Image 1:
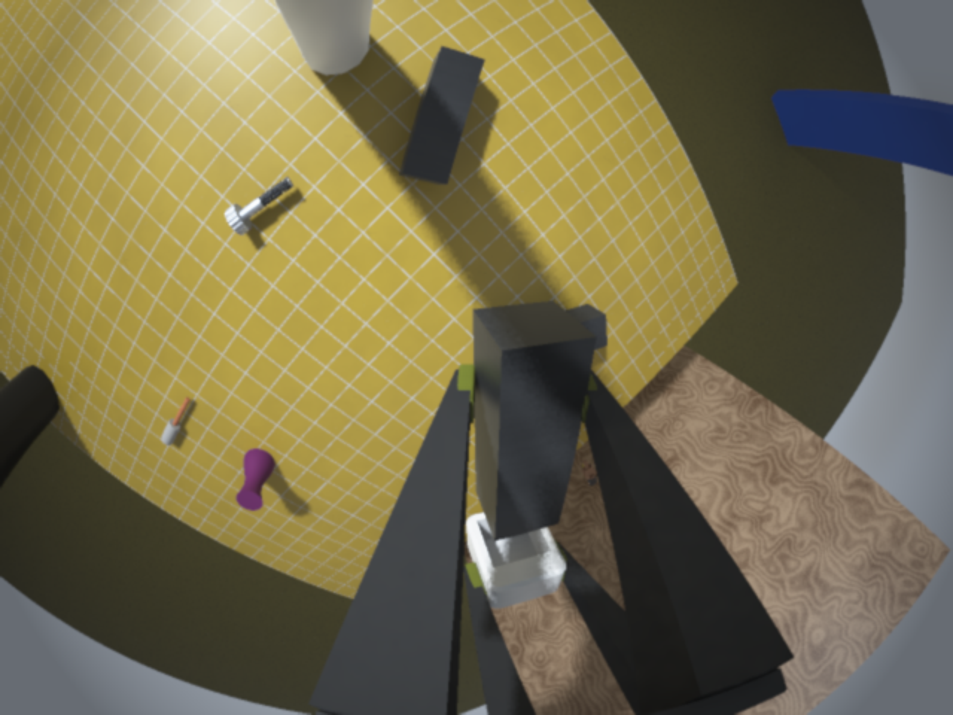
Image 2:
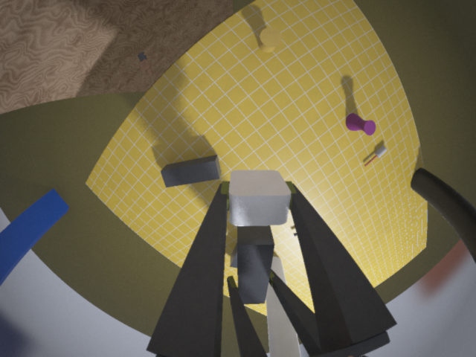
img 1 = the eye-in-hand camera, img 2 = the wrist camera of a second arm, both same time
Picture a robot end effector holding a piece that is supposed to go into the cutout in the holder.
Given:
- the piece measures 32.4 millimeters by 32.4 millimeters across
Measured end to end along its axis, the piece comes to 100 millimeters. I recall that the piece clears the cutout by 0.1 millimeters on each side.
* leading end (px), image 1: (516, 507)
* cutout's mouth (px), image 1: (512, 535)
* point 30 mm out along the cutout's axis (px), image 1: (516, 503)
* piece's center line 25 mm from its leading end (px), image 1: (519, 474)
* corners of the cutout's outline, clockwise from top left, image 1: (476, 520), (529, 507), (551, 551), (493, 567)
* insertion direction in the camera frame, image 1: [0.01, 0.87, 0.50]
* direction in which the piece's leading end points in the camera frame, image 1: [0.01, 0.87, 0.50]
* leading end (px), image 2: (254, 233)
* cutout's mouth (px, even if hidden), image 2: (255, 206)
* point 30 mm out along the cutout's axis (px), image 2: (254, 234)
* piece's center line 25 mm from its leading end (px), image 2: (253, 252)
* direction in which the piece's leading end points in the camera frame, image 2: [0.00, -0.93, -0.36]
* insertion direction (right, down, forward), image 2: [0.00, -0.93, -0.36]
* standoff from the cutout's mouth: 28.4 mm
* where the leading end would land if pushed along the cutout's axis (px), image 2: (256, 207)
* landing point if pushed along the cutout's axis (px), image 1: (512, 538)
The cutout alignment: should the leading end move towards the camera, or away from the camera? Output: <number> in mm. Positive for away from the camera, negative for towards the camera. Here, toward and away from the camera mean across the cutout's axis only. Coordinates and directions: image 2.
+1.3
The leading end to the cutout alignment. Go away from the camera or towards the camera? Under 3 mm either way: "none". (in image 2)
none
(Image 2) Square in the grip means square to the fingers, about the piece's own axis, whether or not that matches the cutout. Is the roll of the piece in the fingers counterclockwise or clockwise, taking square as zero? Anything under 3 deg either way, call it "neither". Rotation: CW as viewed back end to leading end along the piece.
counterclockwise
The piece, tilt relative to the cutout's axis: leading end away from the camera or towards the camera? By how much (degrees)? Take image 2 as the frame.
0 deg
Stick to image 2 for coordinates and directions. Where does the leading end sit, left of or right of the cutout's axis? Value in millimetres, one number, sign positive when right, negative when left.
+0.7
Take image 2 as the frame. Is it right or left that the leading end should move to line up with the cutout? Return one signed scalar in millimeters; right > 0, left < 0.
-0.7
